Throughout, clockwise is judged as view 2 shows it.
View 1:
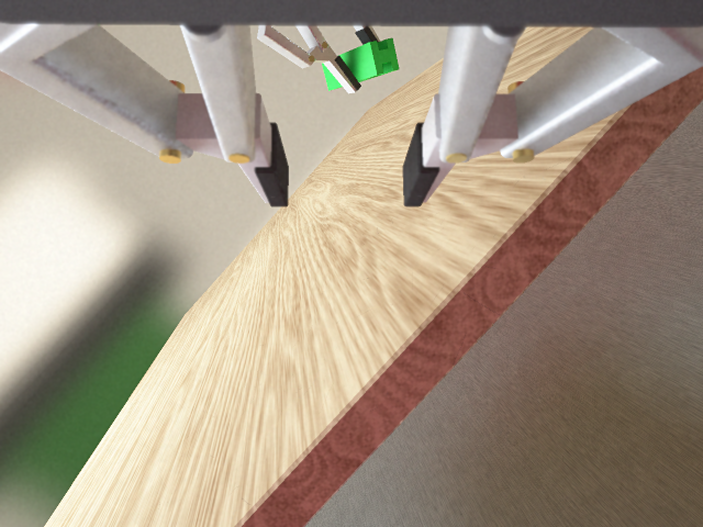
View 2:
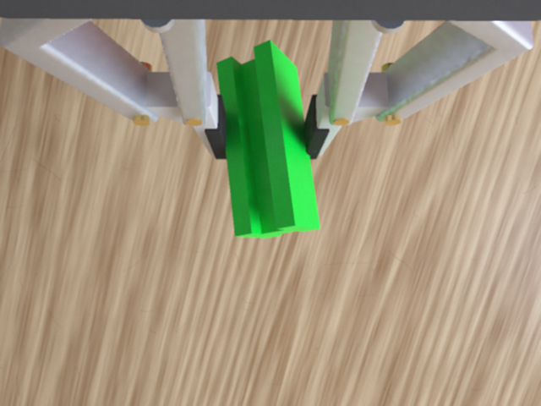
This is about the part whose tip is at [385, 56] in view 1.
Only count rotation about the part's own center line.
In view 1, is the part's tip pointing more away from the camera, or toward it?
toward
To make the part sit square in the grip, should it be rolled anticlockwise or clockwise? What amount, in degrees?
28.9 degrees clockwise
